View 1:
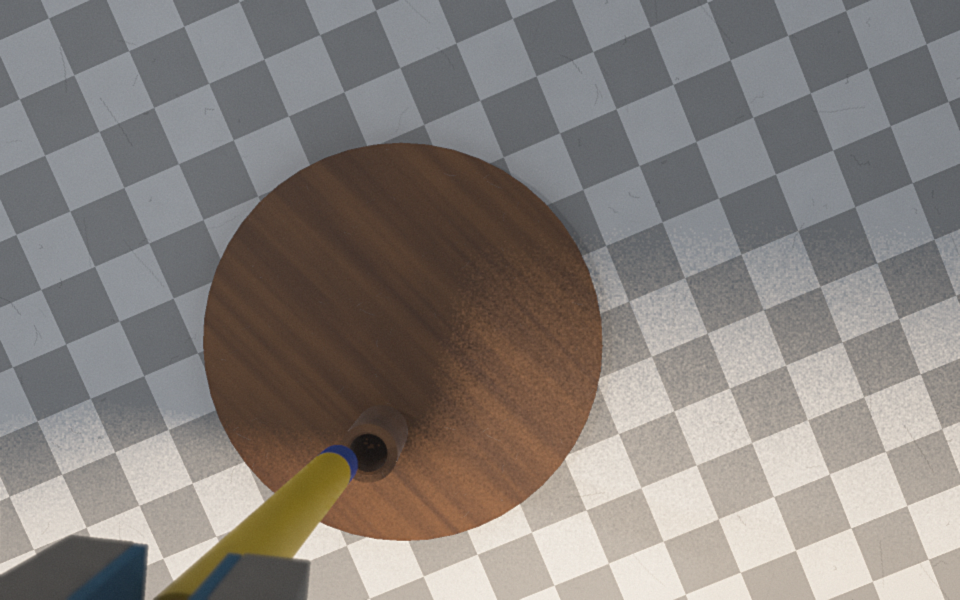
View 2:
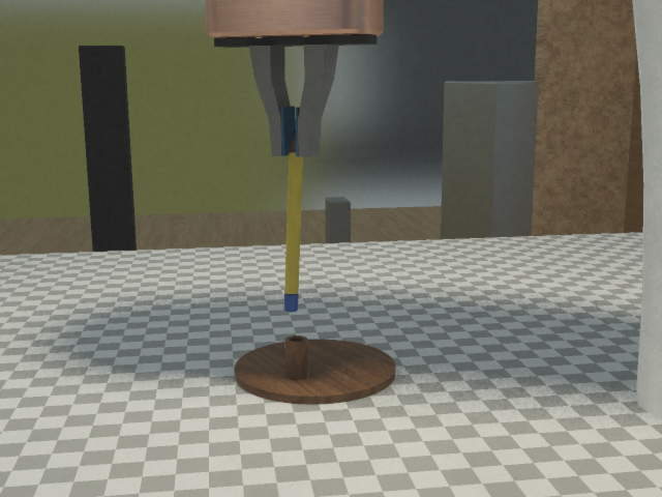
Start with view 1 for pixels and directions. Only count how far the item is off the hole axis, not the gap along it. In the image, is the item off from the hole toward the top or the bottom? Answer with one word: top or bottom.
top
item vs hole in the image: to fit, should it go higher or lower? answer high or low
low
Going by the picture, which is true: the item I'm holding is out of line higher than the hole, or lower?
higher
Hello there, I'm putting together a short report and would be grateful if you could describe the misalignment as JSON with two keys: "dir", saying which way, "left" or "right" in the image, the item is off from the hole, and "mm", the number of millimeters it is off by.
{"dir": "left", "mm": 4}
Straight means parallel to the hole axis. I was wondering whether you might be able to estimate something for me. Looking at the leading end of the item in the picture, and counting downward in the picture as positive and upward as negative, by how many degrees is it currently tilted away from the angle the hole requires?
+5°
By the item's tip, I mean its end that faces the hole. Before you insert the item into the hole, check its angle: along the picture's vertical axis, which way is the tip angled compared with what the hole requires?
Down
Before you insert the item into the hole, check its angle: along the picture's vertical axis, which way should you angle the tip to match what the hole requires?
Up
